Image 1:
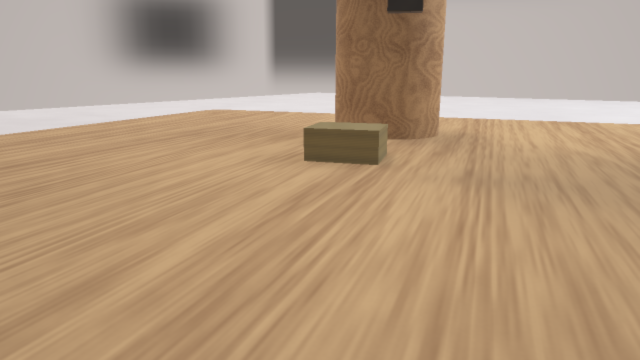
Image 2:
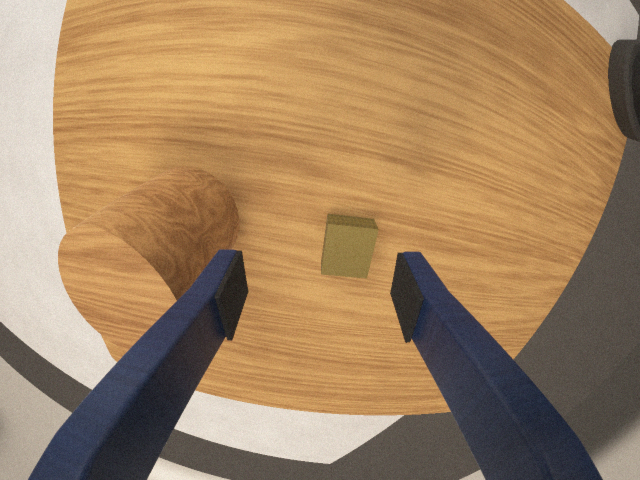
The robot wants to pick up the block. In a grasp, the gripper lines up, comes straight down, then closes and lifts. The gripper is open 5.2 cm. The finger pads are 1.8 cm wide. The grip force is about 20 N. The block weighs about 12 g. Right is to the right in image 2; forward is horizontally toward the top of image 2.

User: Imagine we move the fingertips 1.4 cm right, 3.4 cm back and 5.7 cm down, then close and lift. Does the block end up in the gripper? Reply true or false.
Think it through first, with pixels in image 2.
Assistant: Open fingertips: (300, 264) and (387, 265)
Their height above the table: 1.1 cm
Way in: clear.
The fingers overlap it by 0.3 cm from their tips.
Width at the pads: 2.8 cm
Once gripped, the pads press on it head-on.
Weight: about 12 g
Center of mass: (347, 246), 1.0 cm horizontally from the middle of where it's gripped
The pads can hold that.
Answer: true
